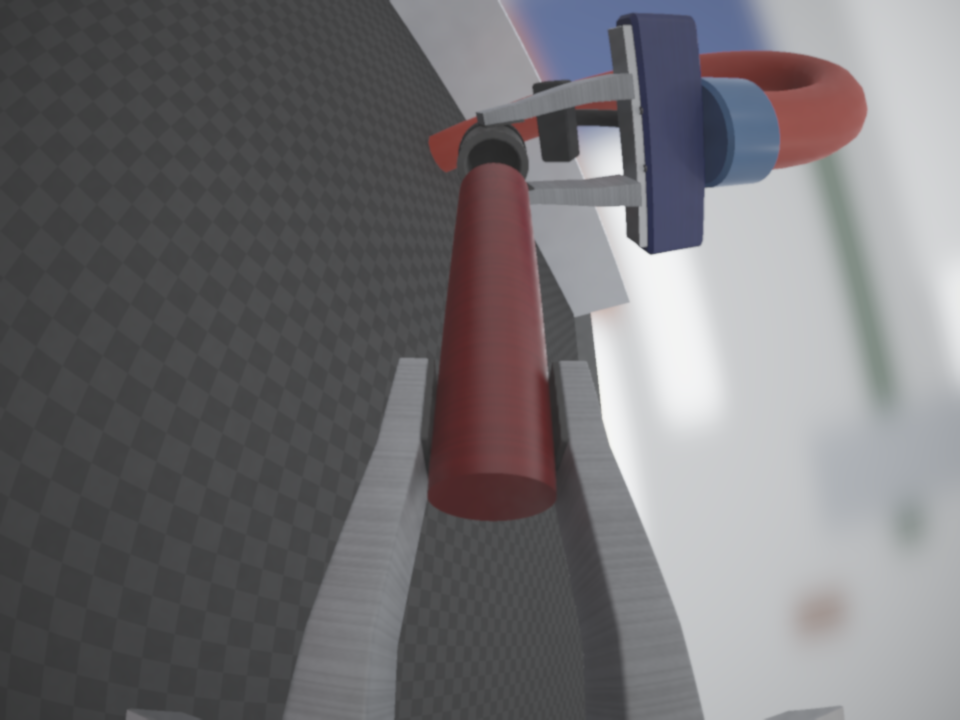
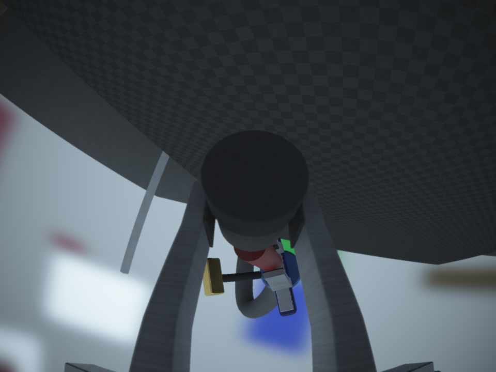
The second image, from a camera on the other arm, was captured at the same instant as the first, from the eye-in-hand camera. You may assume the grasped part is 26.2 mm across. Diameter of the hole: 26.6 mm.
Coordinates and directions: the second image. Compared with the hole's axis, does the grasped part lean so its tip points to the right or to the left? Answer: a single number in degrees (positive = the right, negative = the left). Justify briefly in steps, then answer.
Tip at (249, 244)
50 mm back along its center line: (261, 254)
If it were straight, that would be at (248, 256)
The difference has a component of 12.7 px to the right
At about 1.04 px/mm, that's 12.7 / 1.04 = 12.2 mm
Its tail end leans asin(12.2 / 50) = 14° that way, so its tip points to the left
Answer: -14

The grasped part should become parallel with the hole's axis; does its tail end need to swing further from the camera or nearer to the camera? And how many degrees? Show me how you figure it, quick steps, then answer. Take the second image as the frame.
Tip at (249, 244)
50 mm back along its center line: (261, 254)
If it were straight, that would be at (248, 256)
The difference has a component of 3.4 px further from the camera
At about 1.0 px/mm, that's 3.4 / 1.0 = 3.4 mm
Its tail end leans asin(3.4 / 50) = 4° that way, so its tip points nearer to the camera
Answer: nearer, 4°

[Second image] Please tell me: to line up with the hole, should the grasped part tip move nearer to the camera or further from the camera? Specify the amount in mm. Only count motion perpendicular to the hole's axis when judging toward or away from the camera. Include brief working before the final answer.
Tip at (249, 244), hole at (251, 219)
Gap along the axis ≈ 55.8 mm
Pushed straight in, it lands at (251, 219)
Its miss has a component of 0.1 px further from the camera
Scale that way ≈ 1.72 px/mm
Offset = 0.1 / 1.72 = 0.1 mm
Answer: nearer, 0.1 mm
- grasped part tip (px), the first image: (493, 193)
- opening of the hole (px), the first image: (492, 165)
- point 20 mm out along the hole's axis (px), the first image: (493, 173)
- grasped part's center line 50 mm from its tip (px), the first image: (493, 277)
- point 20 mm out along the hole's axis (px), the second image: (250, 230)
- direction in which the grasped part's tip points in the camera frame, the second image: [-0.24, -0.42, -0.88]
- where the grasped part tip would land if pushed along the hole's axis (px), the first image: (492, 165)
